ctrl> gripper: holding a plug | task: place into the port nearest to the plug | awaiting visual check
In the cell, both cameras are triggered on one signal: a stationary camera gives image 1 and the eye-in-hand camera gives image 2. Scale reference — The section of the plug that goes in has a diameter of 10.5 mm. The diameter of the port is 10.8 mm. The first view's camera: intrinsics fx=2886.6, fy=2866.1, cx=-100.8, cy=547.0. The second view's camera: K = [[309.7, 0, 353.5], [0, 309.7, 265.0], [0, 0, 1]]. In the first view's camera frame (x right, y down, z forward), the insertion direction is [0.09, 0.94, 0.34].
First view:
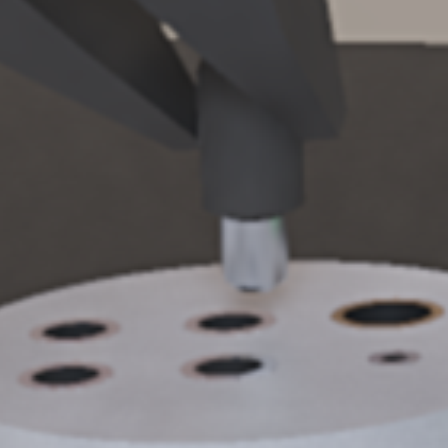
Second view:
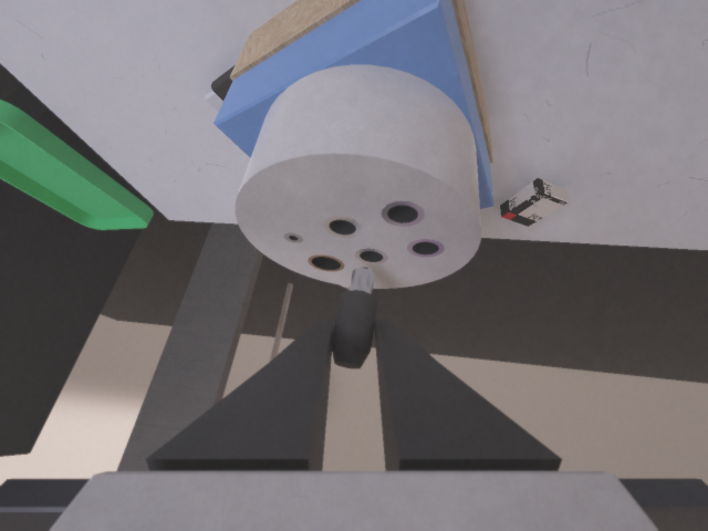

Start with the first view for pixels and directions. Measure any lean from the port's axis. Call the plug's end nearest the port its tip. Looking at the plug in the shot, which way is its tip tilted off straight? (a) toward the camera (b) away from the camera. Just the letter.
b
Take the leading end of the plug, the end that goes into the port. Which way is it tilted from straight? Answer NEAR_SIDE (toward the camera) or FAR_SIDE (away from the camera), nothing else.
FAR_SIDE
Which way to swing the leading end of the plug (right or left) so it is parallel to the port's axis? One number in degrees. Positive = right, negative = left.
1
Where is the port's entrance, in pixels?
[230, 322]
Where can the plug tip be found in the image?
[256, 285]
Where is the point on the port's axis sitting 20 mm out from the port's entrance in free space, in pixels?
[223, 201]
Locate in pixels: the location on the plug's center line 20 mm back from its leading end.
[251, 166]
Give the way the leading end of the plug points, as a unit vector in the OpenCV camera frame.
[0.09, 0.91, 0.41]
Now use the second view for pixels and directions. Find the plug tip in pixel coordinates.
[364, 270]
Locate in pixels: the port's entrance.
[371, 256]
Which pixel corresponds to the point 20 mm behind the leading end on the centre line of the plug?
[357, 311]
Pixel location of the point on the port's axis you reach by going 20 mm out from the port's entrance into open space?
[366, 298]
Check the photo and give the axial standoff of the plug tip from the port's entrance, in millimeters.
5.2
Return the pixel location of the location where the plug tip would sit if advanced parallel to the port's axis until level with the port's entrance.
[365, 260]
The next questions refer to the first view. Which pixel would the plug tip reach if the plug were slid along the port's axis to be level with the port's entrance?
[257, 316]
